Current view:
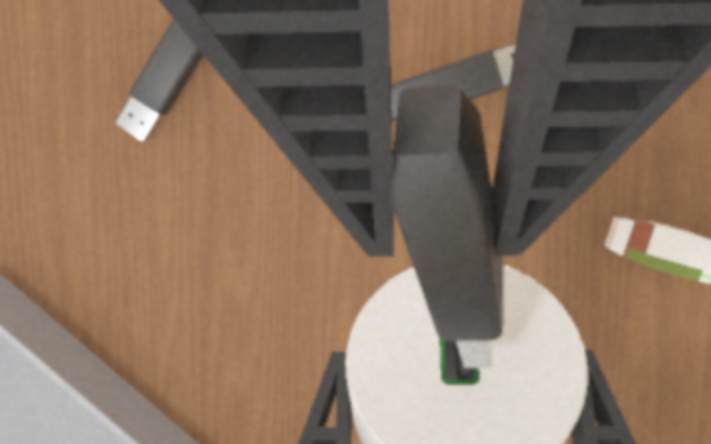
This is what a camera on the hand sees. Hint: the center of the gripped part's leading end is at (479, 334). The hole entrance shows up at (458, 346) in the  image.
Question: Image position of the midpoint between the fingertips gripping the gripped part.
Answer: (443, 227)
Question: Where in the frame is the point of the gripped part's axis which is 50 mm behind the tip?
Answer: (432, 139)
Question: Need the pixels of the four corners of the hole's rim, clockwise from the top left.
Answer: (442, 313), (470, 313), (475, 380), (445, 380)
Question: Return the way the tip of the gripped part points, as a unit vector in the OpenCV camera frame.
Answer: [0.22, 0.54, 0.81]
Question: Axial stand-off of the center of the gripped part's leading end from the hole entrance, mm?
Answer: 6.0 mm
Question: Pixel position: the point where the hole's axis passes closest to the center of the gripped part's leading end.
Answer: (460, 331)
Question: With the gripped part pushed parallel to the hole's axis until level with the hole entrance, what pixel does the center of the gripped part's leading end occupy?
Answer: (476, 349)
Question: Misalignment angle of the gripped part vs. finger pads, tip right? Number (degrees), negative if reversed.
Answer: 10
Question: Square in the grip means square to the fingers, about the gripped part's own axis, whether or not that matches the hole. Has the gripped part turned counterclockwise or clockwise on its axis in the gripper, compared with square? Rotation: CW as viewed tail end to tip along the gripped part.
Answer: Clockwise
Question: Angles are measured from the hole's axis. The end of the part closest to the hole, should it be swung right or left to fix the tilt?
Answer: It should be swung left.
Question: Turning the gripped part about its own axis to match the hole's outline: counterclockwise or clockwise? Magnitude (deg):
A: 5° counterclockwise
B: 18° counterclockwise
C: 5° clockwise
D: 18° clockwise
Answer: A
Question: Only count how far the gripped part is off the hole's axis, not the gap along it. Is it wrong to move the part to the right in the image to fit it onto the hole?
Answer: Yes
